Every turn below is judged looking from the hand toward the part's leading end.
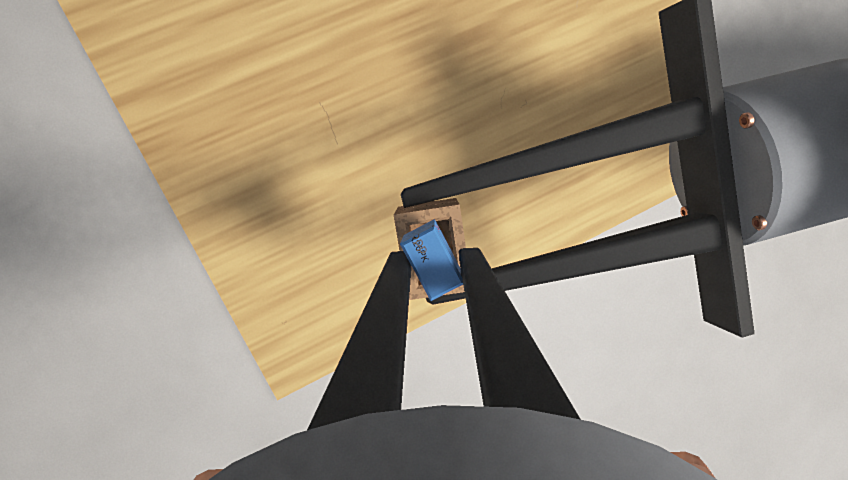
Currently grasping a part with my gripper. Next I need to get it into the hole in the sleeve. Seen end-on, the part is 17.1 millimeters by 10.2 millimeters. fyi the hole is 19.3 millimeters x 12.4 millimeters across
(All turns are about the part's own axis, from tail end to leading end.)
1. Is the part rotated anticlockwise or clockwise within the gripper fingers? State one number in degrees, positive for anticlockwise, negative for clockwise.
25
